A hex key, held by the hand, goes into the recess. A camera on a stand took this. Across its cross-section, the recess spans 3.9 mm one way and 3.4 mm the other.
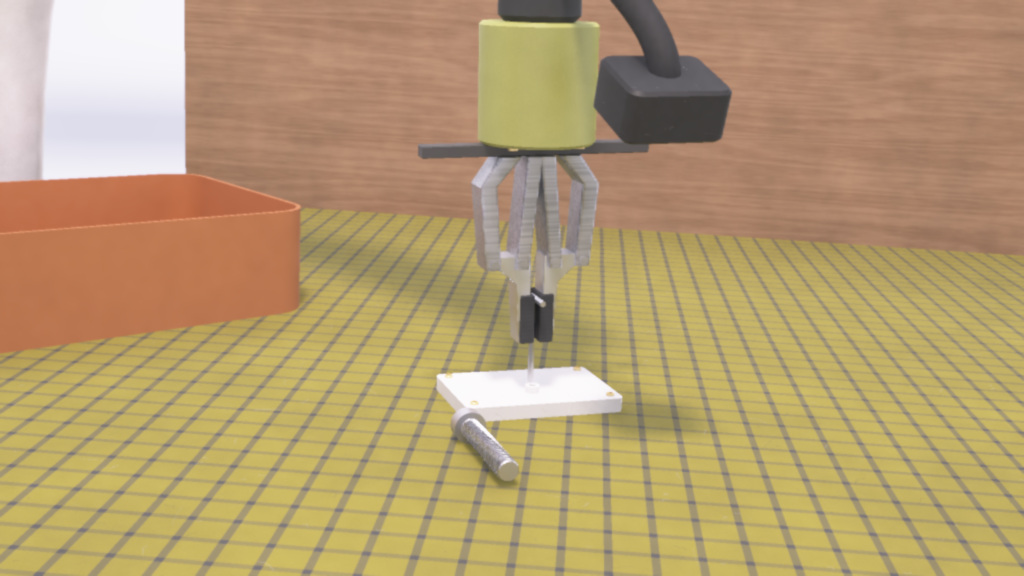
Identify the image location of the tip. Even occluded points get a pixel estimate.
(530, 380)
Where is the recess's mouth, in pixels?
(532, 385)
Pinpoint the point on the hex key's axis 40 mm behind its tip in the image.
(532, 306)
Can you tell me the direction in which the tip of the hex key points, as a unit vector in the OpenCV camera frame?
[-0.02, 0.97, 0.25]
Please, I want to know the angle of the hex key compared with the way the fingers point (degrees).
0 degrees
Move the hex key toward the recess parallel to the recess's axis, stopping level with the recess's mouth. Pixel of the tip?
(530, 382)
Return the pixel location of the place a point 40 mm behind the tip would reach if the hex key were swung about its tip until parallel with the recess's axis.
(534, 306)
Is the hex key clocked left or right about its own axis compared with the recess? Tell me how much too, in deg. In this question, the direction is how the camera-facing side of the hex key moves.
Unclear from this view: probably between 71 degrees left and 9 degrees right. I'd look again from closer, or from another side.
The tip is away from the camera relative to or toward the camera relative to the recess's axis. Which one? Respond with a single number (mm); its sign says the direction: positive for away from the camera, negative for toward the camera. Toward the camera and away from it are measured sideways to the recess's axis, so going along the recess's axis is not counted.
3
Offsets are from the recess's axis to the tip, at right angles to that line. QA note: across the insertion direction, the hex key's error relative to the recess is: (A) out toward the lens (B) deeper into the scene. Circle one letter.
B
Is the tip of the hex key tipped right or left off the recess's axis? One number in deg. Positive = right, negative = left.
2
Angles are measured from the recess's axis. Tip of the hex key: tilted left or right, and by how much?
Right by 2°
